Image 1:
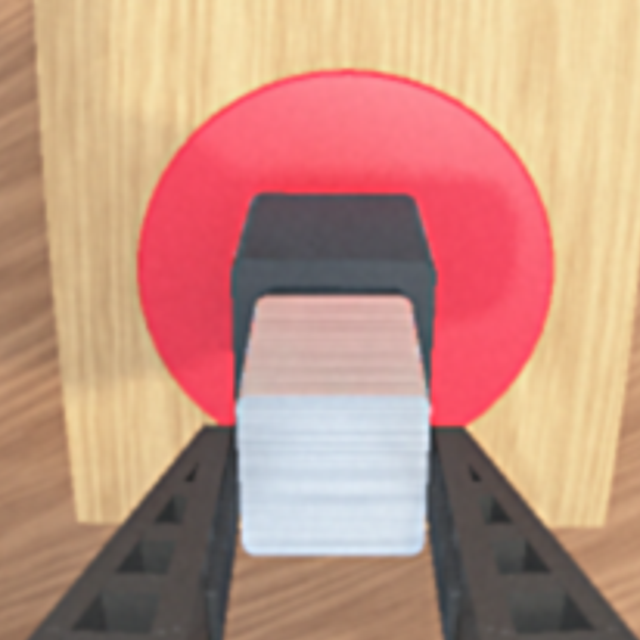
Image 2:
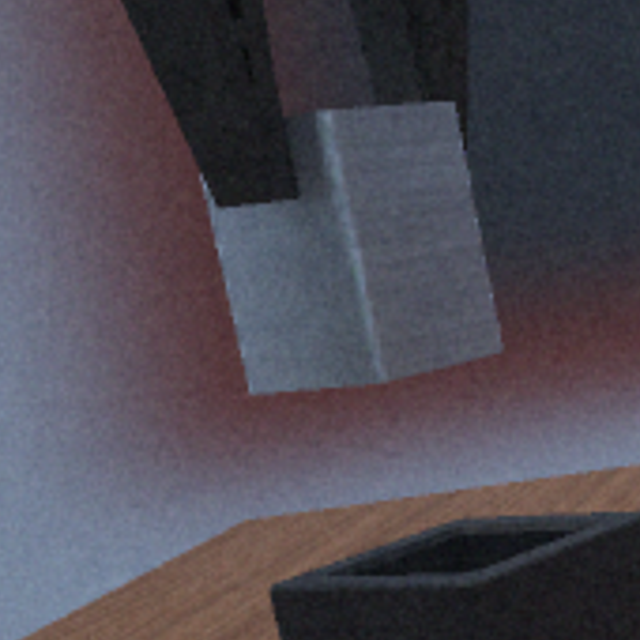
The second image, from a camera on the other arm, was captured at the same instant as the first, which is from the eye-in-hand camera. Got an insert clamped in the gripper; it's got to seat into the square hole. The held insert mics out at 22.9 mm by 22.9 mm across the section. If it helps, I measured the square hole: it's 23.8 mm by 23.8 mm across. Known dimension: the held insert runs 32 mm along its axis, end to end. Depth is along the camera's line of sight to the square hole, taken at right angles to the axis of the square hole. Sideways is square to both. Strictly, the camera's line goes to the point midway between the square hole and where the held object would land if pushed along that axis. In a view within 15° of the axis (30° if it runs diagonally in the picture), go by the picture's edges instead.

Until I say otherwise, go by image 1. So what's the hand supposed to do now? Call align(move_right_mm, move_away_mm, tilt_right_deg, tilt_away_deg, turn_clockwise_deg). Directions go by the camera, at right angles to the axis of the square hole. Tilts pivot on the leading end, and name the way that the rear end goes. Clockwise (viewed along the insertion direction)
align(-0.1, 8.5, 0, 0, 1)
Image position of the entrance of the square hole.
(333, 355)
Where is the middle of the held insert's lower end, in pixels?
(333, 368)
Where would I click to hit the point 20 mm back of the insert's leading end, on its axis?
(333, 431)
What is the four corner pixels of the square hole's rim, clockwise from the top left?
(263, 291), (403, 292), (398, 416), (266, 415)
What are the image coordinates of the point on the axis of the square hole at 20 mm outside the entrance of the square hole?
(333, 407)
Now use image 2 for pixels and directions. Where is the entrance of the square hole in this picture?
(466, 547)
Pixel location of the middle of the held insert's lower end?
(379, 372)
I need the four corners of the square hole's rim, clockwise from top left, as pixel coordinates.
(327, 574), (461, 526), (598, 521), (471, 571)
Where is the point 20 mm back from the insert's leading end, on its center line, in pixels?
(346, 216)
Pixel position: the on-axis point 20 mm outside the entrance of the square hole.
(434, 394)
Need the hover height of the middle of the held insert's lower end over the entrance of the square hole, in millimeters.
23
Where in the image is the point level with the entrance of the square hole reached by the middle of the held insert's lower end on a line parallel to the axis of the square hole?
(416, 549)
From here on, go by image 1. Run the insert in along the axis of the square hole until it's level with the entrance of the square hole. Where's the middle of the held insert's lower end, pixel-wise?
(333, 310)
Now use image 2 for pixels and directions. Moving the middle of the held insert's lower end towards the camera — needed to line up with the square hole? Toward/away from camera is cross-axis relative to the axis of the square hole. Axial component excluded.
Yes
